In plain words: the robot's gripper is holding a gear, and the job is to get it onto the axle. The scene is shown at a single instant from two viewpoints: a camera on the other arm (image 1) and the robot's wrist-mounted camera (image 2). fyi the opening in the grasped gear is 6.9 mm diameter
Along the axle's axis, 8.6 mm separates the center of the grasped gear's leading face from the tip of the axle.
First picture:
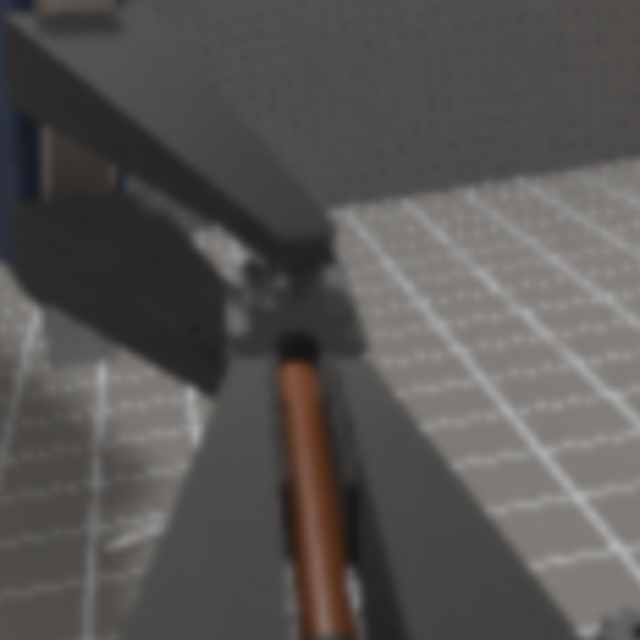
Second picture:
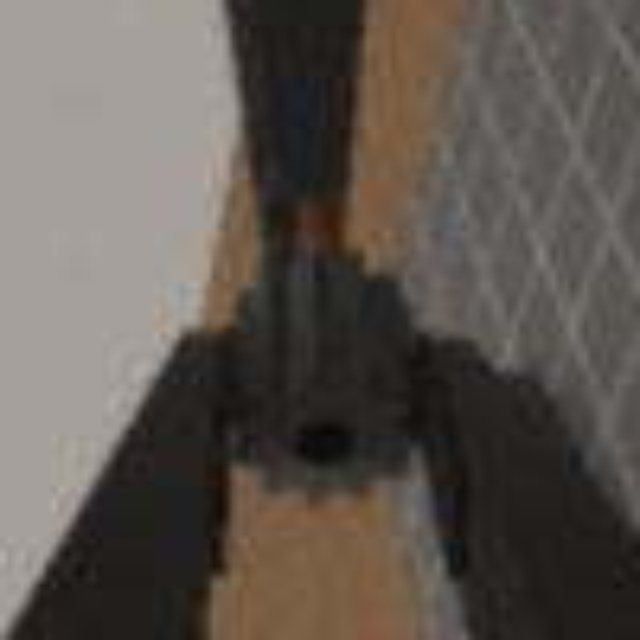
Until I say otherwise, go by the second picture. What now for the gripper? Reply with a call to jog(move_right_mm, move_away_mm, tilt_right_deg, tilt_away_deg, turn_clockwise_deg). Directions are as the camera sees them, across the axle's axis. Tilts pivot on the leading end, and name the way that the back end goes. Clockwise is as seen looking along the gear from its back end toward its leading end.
jog(0.4, -0.5, 0, 0, 0)
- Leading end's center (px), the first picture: (297, 353)
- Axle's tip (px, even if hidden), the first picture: (296, 380)
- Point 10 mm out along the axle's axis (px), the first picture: (292, 352)
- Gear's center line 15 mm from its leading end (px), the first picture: (291, 314)
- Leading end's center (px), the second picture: (322, 312)
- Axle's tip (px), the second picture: (324, 259)
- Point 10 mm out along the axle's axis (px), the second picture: (326, 317)
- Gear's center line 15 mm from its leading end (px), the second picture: (324, 409)
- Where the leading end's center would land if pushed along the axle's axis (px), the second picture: (320, 262)
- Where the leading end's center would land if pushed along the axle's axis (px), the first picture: (300, 378)
